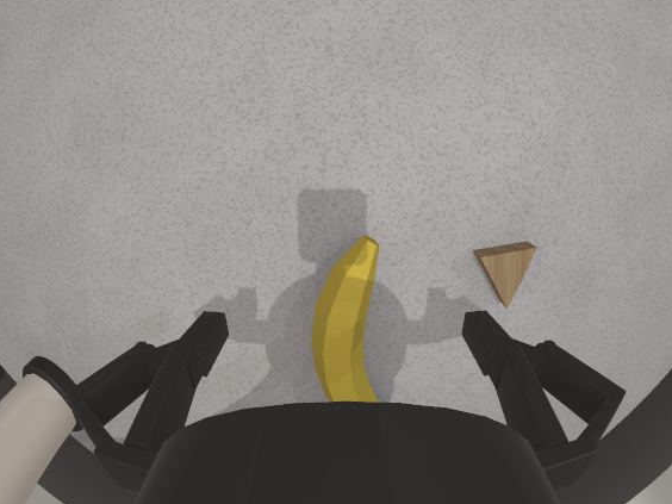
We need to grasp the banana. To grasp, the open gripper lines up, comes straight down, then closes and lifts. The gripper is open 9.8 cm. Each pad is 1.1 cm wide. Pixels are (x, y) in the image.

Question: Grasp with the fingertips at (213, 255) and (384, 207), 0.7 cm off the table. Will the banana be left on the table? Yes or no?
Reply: Yes
